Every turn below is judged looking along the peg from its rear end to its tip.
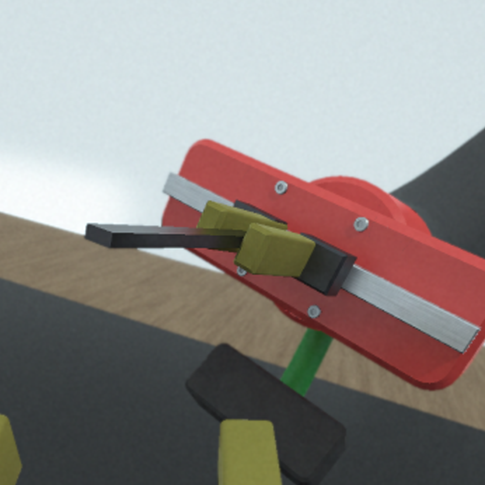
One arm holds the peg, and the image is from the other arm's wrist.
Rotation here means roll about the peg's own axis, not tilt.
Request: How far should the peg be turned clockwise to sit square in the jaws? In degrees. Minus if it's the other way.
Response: -9
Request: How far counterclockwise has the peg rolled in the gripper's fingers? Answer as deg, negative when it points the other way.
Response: -9
